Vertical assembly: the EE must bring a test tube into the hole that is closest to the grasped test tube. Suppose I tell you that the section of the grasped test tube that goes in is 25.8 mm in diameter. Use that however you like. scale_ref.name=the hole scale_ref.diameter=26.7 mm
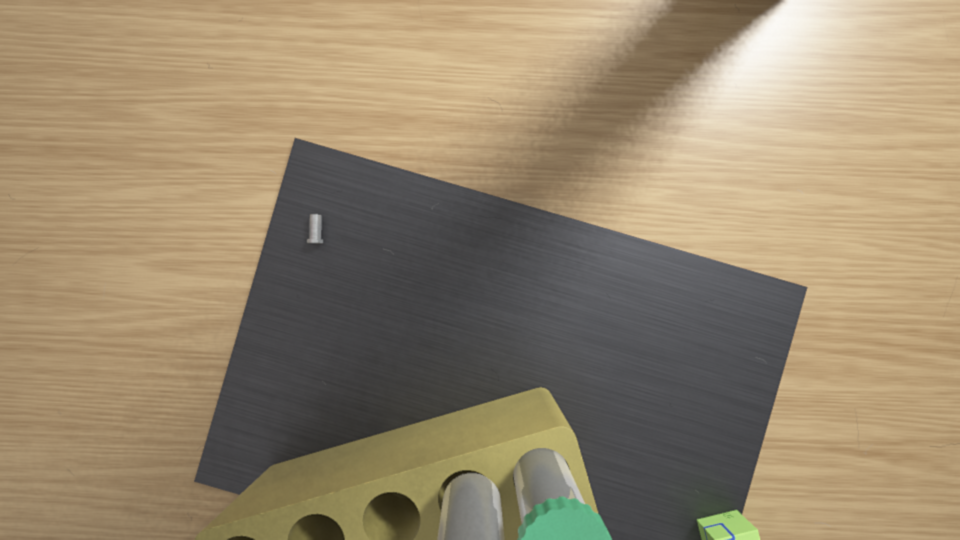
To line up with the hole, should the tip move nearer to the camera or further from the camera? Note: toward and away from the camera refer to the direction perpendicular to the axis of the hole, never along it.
further

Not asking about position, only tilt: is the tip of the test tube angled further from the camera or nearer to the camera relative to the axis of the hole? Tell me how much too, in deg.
0°

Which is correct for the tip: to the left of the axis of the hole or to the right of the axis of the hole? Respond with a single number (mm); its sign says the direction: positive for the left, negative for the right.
-2
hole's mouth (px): (466, 498)
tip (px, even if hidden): (471, 500)
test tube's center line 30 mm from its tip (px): (471, 534)
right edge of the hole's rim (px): (495, 499)
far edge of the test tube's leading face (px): (470, 526)
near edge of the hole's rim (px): (468, 469)
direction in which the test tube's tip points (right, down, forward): [-0.01, 0.00, 1.00]
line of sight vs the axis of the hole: 23°
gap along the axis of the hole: 7 mm
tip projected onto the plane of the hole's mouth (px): (471, 494)
